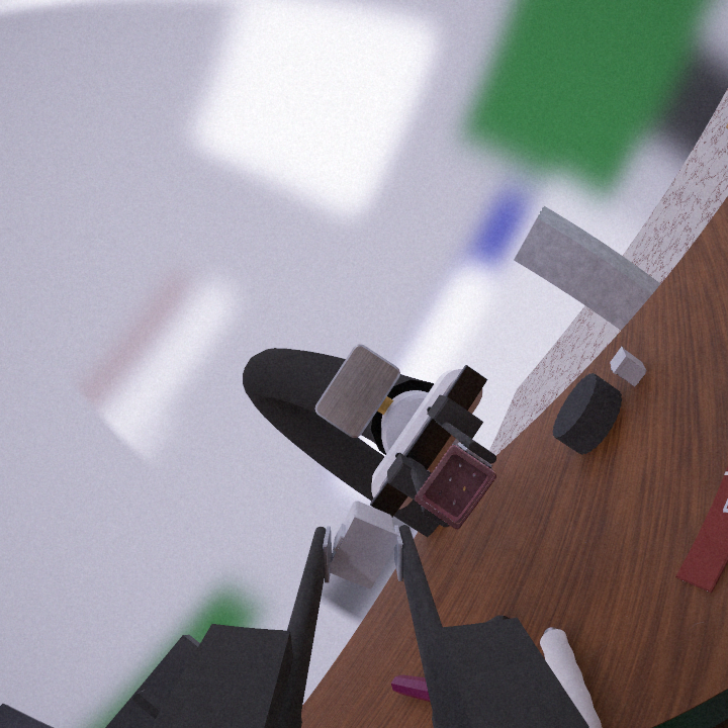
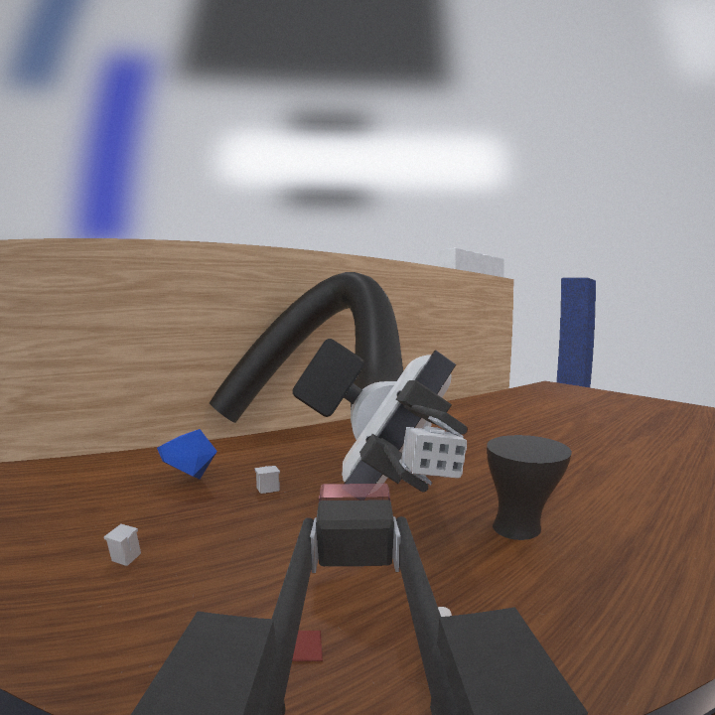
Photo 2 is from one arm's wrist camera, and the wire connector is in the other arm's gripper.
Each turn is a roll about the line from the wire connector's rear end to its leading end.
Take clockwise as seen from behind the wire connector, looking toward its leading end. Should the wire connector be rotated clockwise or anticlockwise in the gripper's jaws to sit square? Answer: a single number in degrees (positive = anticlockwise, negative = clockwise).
26

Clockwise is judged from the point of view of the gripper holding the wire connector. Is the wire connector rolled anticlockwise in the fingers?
no

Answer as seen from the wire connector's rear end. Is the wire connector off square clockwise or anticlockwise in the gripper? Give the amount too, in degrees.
clockwise, 26°

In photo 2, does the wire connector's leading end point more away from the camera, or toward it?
toward
